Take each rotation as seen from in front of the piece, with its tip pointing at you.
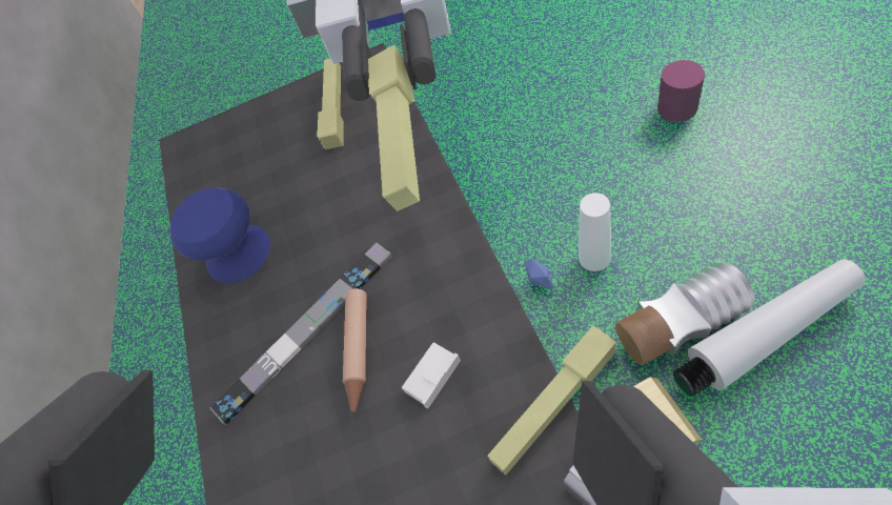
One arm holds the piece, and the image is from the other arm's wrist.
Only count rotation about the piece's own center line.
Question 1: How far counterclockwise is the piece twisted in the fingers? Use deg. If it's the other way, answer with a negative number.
16
